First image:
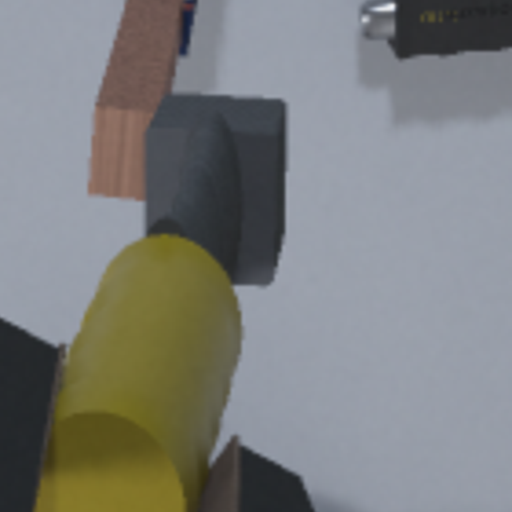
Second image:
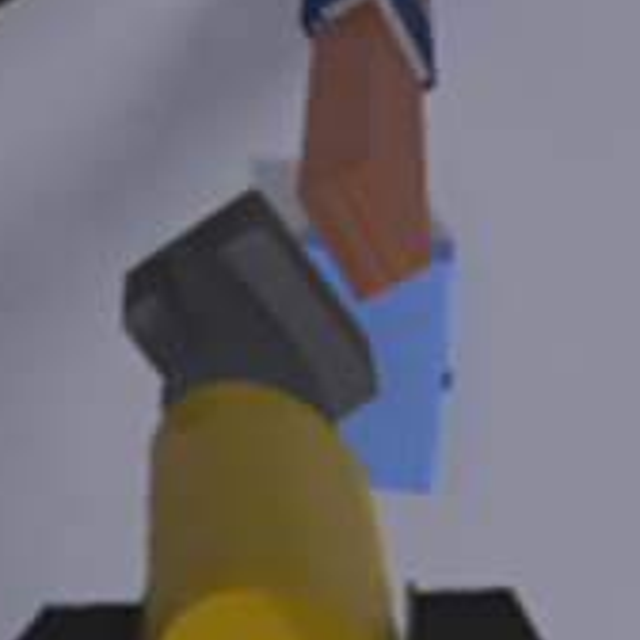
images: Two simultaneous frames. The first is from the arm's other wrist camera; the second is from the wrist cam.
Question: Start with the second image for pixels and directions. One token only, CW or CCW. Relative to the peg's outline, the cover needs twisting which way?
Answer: CW
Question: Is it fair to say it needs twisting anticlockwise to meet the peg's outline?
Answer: No
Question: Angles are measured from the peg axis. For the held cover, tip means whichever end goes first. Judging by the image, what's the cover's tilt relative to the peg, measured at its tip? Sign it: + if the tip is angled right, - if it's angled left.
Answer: -4.4°
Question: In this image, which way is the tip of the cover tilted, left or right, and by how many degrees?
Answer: Left, 4.4 degrees
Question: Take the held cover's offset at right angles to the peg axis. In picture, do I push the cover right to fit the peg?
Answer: Yes
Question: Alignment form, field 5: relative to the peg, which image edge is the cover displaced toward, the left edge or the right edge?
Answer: Left edge
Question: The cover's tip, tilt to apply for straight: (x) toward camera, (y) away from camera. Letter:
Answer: x
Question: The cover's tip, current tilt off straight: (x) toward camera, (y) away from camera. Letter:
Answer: y
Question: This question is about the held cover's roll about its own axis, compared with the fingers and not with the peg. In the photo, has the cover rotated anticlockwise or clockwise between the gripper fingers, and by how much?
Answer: It has rotated 30.9° anticlockwise between the fingers.
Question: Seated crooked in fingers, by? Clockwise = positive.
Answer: -30.9°
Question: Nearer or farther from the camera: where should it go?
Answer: nearer
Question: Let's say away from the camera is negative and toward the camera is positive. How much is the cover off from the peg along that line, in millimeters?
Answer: -8.0 mm
